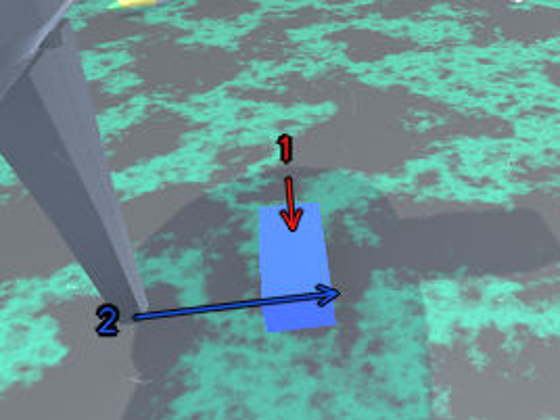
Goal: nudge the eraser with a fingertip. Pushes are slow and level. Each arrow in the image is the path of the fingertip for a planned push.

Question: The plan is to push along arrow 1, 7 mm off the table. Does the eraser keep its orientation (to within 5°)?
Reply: Yes
